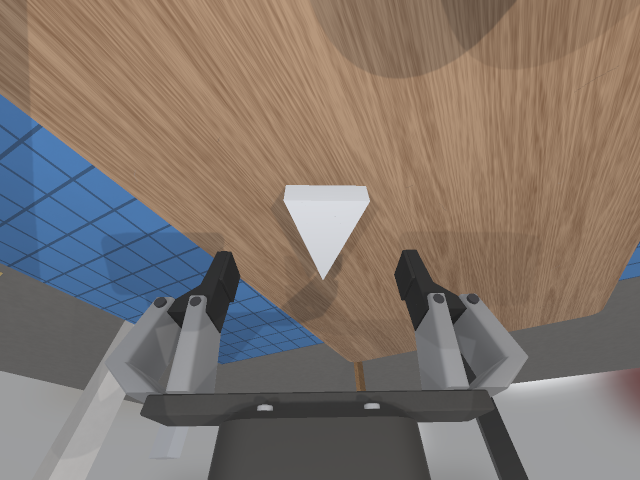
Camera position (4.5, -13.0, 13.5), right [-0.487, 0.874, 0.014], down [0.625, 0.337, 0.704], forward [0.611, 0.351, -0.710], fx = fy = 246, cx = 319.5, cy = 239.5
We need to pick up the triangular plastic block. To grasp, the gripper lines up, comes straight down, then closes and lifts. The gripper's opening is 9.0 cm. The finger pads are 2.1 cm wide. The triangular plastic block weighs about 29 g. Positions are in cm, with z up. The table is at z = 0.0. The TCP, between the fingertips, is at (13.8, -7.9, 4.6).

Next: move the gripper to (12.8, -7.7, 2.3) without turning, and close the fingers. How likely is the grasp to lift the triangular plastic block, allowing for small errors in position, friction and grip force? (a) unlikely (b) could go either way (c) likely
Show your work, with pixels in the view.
Open fingertips: (252, 226) and (401, 225)
Their height above the table: 2.3 cm
Way in: clear.
Between the pads: nothing. They close 0.7 cm short of it.
Answer: a

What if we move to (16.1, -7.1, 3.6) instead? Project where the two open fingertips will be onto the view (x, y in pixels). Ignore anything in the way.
(240, 275) and (378, 274)

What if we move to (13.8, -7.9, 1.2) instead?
(248, 223) and (385, 222)

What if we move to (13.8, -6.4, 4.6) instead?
(261, 271) and (417, 270)

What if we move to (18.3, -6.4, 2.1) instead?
(246, 277) and (364, 276)

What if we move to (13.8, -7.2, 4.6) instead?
(247, 267) and (406, 265)

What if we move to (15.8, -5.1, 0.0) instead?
(278, 244) and (393, 243)
